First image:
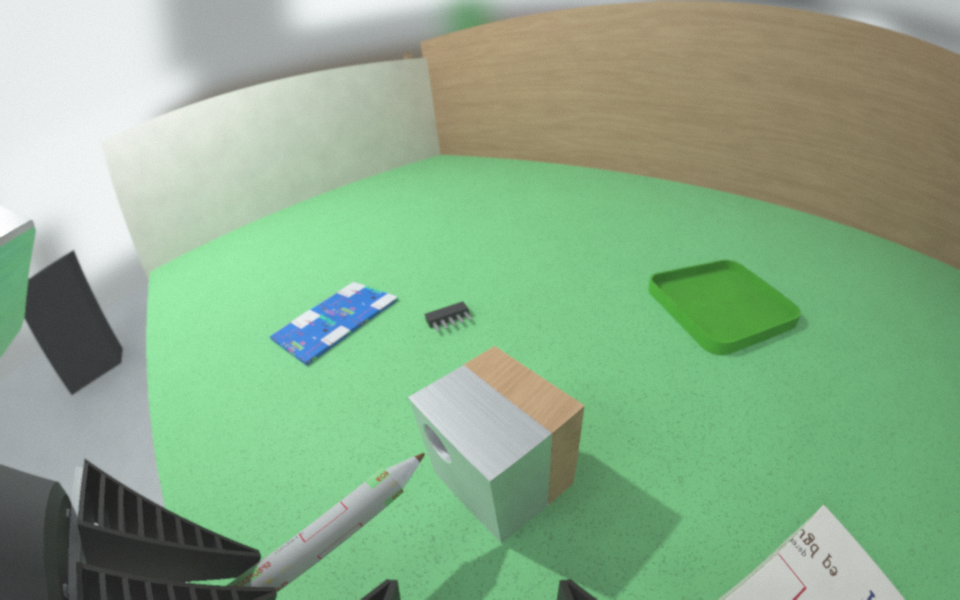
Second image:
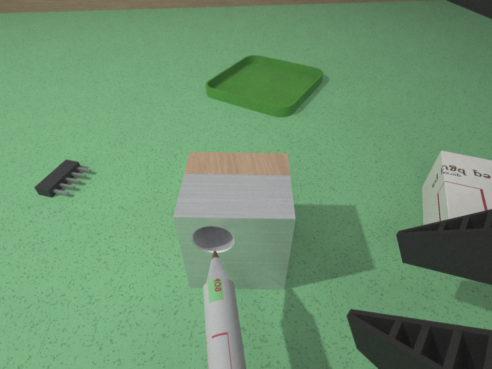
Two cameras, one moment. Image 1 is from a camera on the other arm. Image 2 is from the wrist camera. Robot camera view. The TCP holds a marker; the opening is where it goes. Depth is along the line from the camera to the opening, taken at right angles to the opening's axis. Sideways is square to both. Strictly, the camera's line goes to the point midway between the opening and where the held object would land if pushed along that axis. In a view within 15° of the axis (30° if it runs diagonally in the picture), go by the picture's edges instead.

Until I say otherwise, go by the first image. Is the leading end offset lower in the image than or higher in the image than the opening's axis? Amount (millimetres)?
lower, 0.9 mm

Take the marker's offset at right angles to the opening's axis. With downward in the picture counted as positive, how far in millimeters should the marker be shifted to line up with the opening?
-0.9 mm

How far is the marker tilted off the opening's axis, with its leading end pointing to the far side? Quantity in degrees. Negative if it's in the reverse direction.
6

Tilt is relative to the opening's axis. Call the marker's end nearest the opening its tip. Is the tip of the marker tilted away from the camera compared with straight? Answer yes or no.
yes

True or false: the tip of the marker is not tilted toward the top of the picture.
False

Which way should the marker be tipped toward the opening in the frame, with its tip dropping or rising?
dropping

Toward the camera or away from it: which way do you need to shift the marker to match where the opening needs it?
Away

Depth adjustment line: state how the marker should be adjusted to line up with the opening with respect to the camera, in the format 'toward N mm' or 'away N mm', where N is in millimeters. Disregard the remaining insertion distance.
away 1.9 mm
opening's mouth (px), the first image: (436, 443)
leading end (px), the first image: (424, 453)
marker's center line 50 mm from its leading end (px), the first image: (346, 518)
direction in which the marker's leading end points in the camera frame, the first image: [0.65, -0.45, 0.61]
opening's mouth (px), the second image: (213, 240)
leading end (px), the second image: (214, 251)
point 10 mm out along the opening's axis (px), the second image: (211, 255)
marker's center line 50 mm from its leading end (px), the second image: (225, 348)
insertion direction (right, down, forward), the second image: [0.02, -0.68, 0.74]
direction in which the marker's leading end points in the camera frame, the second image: [-0.16, -0.67, 0.73]
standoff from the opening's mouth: 8.4 mm
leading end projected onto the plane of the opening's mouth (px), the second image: (216, 239)
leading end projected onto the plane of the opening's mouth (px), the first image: (438, 444)

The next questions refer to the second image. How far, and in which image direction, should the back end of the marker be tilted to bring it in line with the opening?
10° to the left

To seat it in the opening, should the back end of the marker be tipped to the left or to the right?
left

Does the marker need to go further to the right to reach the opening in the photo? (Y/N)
N

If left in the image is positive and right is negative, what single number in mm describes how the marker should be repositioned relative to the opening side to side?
+1.7 mm
